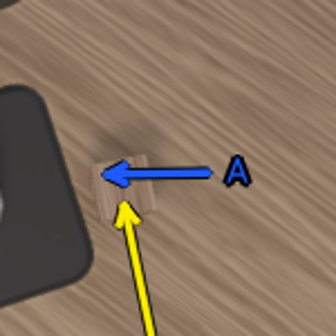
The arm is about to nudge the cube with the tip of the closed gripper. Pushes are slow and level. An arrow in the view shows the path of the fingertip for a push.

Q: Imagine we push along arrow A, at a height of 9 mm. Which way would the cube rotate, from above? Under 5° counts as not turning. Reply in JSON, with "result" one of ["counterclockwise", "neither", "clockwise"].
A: {"result": "counterclockwise"}
